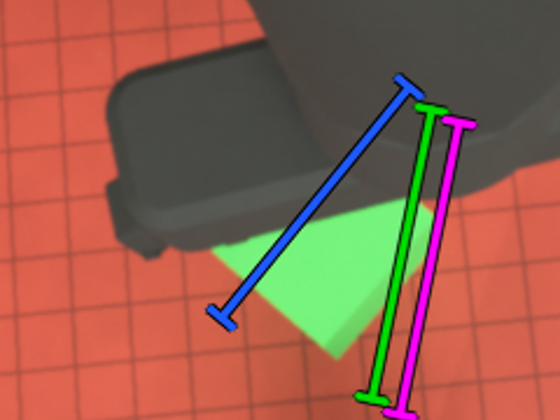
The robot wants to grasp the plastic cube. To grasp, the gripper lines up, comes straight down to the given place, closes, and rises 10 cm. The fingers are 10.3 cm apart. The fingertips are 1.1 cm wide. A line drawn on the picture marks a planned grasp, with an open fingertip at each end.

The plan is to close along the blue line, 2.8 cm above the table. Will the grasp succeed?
Yes
